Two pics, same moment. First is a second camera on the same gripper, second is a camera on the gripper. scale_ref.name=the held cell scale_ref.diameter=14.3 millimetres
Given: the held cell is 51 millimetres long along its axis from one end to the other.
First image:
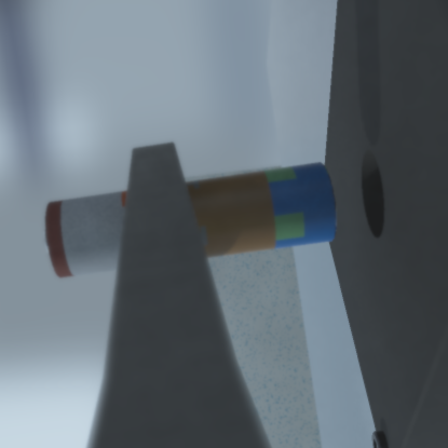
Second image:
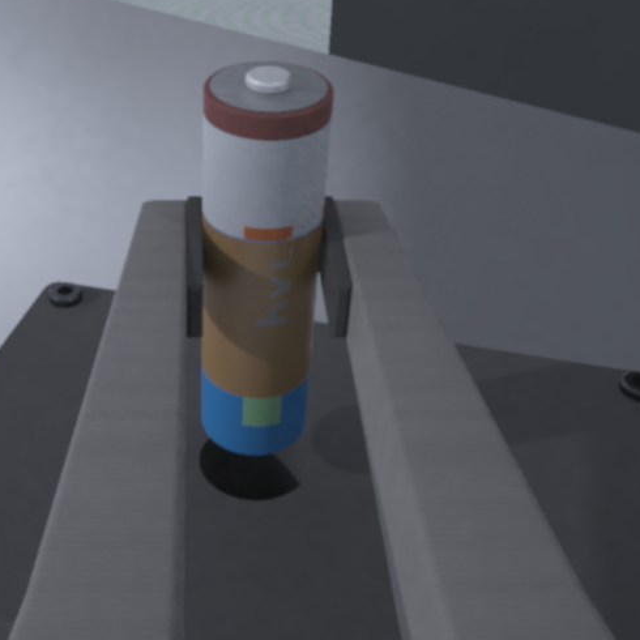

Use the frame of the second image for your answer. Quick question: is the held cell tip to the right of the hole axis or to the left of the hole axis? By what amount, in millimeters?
0.3 mm left
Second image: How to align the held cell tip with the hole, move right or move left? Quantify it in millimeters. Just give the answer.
0.3 mm right
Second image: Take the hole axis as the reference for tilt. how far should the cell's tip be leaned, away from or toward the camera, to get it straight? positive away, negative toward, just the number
-3°
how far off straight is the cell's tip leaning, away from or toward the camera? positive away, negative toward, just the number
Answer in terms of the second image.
+3°
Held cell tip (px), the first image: (327, 201)
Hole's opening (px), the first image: (372, 194)
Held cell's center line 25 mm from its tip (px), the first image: (187, 221)
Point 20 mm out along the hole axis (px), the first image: (257, 206)
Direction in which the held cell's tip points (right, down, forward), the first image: [0.99, -0.14, -0.10]
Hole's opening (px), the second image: (253, 460)
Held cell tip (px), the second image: (253, 419)
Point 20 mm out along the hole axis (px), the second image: (258, 346)
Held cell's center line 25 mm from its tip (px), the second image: (260, 271)
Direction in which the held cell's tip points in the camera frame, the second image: [0.00, 0.83, 0.56]
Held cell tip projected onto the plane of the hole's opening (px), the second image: (251, 461)
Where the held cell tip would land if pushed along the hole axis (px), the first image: (372, 196)
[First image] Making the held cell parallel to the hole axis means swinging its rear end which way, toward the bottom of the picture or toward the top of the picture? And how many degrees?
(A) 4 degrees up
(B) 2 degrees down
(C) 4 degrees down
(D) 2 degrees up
D
